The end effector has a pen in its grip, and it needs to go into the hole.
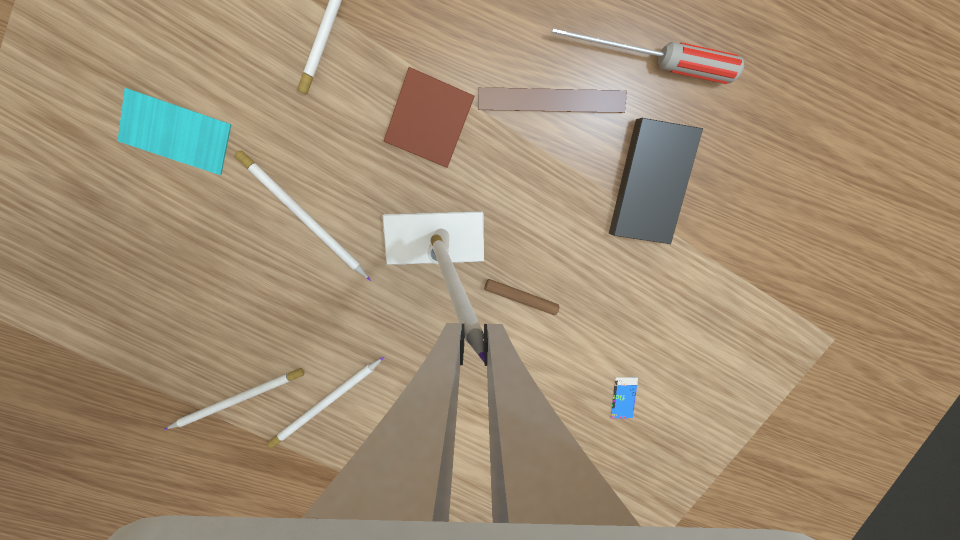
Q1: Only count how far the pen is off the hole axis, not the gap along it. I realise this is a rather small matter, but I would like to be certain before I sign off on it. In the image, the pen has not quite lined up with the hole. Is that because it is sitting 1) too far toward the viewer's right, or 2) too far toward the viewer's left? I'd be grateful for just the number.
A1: 2
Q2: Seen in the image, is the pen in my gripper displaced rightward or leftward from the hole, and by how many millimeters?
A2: Leftward, 1.0 mm
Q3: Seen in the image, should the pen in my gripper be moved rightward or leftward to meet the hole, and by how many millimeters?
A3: Rightward, 1.0 mm
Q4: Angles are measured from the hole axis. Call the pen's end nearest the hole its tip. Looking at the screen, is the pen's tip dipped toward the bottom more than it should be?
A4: No
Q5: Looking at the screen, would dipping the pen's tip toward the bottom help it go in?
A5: Yes
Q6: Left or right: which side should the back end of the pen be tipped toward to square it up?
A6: Left
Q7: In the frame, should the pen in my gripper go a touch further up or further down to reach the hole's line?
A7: down
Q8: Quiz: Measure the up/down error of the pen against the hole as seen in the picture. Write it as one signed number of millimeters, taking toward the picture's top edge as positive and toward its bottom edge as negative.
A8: +9.5 mm
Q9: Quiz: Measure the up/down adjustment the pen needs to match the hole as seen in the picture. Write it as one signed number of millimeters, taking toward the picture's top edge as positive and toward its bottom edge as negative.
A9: -9.5 mm
